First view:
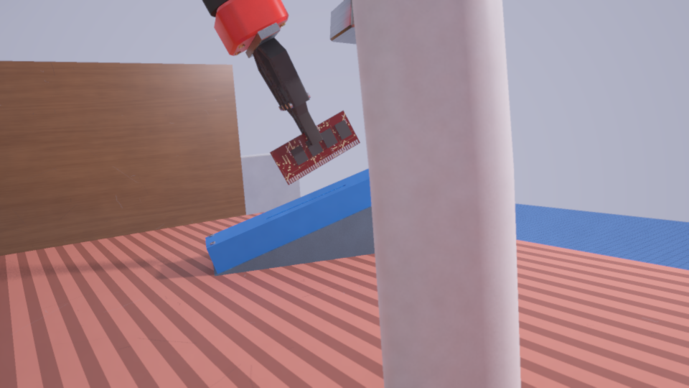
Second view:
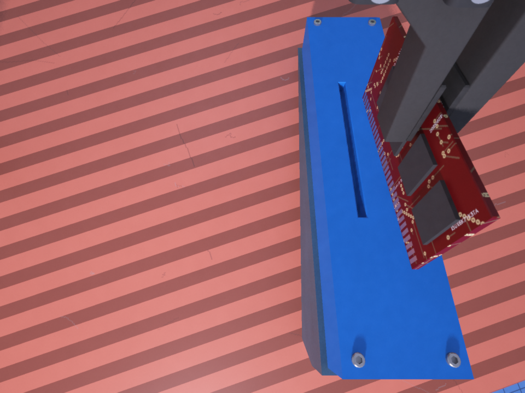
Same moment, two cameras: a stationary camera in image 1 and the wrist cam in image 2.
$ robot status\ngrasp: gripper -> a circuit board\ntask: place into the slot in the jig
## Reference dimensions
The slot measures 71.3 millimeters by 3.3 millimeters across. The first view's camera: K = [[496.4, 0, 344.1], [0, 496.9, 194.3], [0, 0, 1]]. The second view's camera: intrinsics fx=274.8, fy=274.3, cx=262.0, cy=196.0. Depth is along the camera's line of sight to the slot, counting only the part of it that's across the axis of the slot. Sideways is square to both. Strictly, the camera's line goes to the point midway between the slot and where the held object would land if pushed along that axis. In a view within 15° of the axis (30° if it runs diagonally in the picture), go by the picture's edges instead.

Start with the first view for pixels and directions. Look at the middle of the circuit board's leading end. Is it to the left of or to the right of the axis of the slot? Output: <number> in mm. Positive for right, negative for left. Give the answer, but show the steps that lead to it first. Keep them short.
Leading end at (324, 163), slot at (306, 201)
Gap along the axis ≈ 22.9 mm
Pushed straight in, it lands at (334, 189)
Its miss has a component of 30.9 px right
Scale that way ≈ 1.21 px/mm
Offset = 30.9 / 1.21 = 25.5 mm
Final answer: +25.5
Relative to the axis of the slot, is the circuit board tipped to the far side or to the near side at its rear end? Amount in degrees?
2° to the near side
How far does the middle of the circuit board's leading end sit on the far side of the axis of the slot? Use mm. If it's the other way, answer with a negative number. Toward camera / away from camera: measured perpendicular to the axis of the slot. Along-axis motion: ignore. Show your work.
The first view: leading end at (324, 163), slot at (306, 201)
The second view: leading end at (384, 166), slot at (351, 141)
Let g be the gap along the axis, d the offset away from the first view's camera, and s the offset to the right in the first view
s ≈ 25.4 mm
In the first view it looks 23.4 mm out along the axis: 0.98 g + 0.2 d - 0.01 s = 23.4
In the second view it looks 13.5 mm across the axis (right is positive): 0.95 d + 0.32 s = 13.5
Solving: g = 23.0 mm, d = 5.7 mm
Final answer: +5.7
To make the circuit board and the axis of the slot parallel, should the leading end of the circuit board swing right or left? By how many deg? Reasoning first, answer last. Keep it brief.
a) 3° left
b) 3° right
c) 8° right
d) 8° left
Leading end at (324, 163)
10 mm back along its center line: (319, 153)
If it were straight, that would be at (320, 152)
The difference has a component of 1.7 px left
At about 1.22 px/mm, that's 1.7 / 1.22 = 1.4 mm
Its rear end leans asin(1.4 / 10) = 8° that way, so its leading end points right
Final answer: d
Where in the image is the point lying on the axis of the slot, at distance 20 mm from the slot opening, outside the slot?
(297, 179)
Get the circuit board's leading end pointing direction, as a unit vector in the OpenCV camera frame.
[0.46, 0.85, 0.25]
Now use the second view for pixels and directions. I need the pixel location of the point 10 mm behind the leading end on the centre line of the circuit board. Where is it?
(396, 146)
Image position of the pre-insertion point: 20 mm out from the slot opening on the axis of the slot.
(366, 111)
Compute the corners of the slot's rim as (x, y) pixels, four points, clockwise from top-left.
(338, 82), (345, 82), (366, 216), (358, 216)
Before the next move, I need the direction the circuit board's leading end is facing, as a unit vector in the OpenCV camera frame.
[0.00, 0.53, 0.85]
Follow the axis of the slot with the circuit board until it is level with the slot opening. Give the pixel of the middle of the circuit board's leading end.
(361, 194)
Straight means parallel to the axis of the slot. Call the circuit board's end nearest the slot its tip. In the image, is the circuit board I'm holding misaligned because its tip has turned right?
Yes
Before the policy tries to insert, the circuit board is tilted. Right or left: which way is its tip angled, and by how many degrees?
Right, 5 degrees
